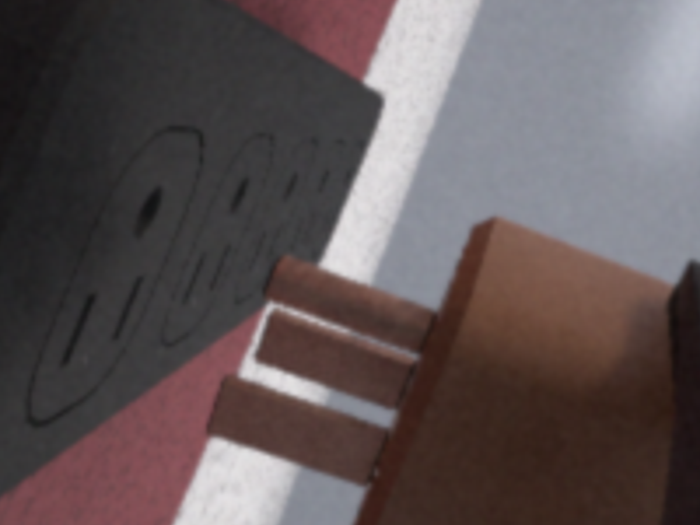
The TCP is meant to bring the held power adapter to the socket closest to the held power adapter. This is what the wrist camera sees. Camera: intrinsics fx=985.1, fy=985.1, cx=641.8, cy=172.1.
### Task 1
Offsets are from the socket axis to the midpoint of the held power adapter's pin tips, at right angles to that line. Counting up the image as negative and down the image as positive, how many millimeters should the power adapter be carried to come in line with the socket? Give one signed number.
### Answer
-1 mm
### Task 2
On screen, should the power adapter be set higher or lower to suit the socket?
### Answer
higher
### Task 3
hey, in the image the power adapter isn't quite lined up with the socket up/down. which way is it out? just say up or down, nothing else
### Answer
down
